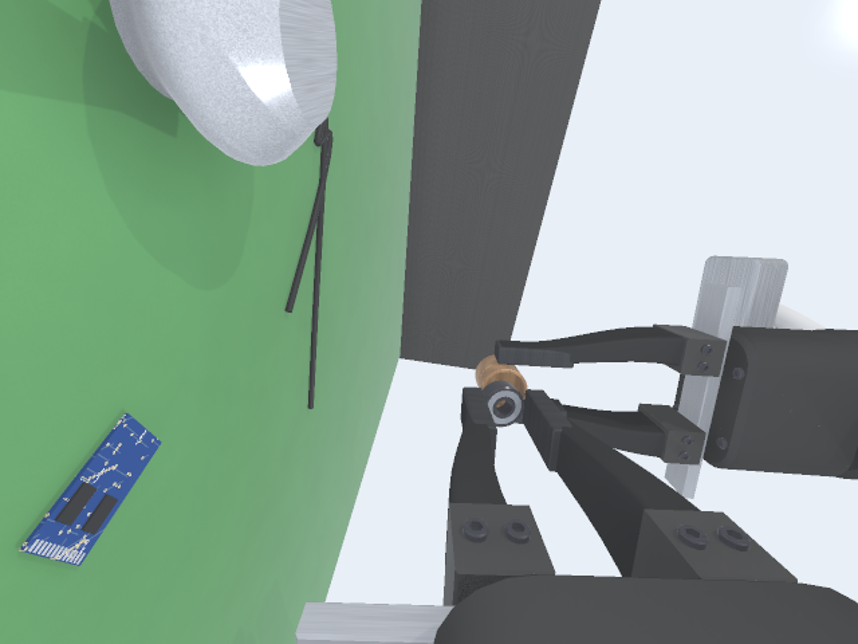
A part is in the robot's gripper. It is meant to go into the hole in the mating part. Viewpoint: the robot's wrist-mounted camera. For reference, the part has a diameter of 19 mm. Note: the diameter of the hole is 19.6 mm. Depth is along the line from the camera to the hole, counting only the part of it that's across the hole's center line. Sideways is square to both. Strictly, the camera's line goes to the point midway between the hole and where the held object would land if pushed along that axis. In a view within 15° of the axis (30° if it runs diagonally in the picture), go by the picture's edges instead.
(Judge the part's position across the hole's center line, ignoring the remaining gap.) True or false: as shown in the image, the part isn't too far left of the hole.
False
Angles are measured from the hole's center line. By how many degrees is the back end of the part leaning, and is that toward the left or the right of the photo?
7°, toward the right.
